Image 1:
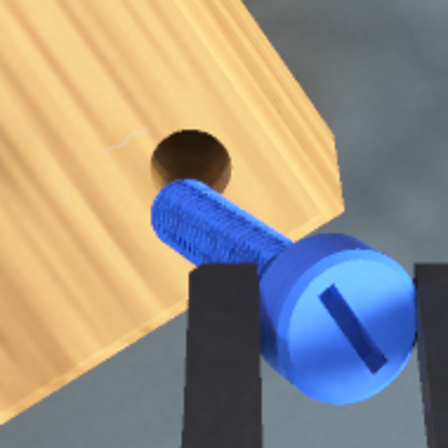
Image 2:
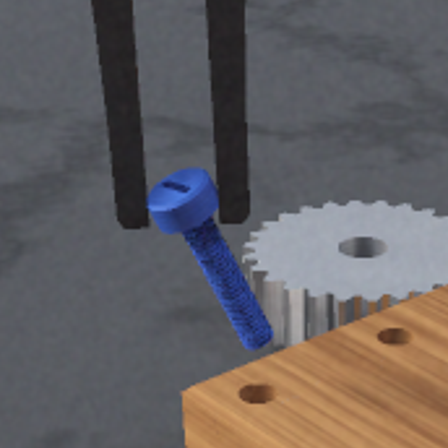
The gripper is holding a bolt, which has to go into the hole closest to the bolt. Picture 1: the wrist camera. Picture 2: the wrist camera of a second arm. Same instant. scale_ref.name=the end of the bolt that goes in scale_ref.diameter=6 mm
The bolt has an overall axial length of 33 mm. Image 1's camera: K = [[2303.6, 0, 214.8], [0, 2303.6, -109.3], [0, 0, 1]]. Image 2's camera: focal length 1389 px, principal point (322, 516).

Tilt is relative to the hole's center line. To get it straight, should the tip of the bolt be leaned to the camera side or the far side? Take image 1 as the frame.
Lean it 6° to the camera side.

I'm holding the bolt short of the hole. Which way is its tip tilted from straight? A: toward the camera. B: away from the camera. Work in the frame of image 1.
B

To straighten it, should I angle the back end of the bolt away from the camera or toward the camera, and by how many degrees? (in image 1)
Away from the camera, 6 degrees

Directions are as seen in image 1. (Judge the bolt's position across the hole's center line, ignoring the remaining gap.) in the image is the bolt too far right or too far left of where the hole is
too far left

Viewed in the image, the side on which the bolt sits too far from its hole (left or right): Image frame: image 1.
Left

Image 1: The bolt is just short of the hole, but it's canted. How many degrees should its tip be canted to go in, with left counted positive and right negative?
-23°

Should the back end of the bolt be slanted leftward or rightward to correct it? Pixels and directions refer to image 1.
It should be slanted leftward.

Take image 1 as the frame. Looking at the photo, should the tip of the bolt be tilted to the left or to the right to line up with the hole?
To the right.
